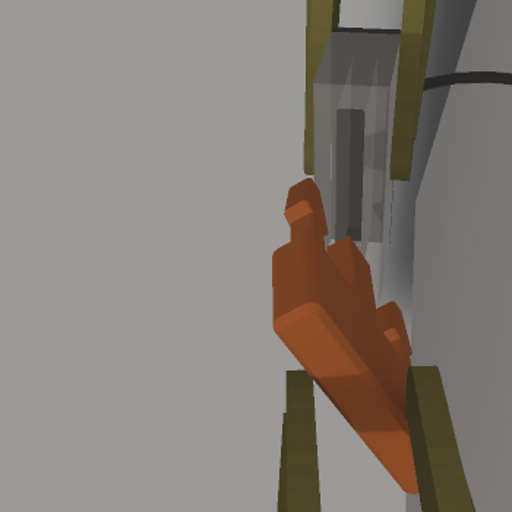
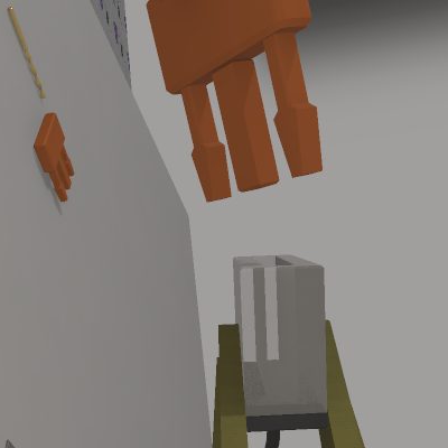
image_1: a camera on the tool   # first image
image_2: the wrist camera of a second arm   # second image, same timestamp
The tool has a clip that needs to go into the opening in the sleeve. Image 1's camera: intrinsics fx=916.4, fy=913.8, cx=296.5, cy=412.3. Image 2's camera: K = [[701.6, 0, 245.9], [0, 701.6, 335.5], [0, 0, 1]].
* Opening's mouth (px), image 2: [270, 260]
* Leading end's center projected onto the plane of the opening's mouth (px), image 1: [356, 215]
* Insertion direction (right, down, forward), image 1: [0.16, -0.68, 0.72]

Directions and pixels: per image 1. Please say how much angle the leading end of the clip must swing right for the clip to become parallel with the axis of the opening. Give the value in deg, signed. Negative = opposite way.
11

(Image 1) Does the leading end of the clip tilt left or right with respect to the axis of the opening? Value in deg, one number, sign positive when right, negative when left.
-11

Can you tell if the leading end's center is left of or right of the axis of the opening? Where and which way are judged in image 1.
Right

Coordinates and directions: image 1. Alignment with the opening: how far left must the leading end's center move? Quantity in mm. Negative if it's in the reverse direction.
1.9
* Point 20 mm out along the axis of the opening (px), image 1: [334, 265]
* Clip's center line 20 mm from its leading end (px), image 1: [356, 322]

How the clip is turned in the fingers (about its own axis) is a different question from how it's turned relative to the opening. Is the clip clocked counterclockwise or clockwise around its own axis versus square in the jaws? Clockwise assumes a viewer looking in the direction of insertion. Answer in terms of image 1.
Counterclockwise

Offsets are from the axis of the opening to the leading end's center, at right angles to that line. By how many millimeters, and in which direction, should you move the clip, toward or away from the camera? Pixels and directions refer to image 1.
1.7 mm toward the camera

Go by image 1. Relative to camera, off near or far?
Far
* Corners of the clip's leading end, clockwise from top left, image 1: [286, 189], [310, 176], [403, 313], [381, 324]

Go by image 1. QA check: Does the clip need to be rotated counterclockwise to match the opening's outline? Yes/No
No
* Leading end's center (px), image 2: [259, 188]
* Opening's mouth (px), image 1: [348, 205]

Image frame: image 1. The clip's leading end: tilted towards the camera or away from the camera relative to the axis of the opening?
Away

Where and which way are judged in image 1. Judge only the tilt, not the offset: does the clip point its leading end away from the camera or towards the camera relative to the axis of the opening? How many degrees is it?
2 degrees away
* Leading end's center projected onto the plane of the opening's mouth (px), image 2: [261, 260]
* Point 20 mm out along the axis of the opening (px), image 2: [267, 151]
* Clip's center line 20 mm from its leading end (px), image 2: [235, 79]
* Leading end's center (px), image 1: [348, 254]
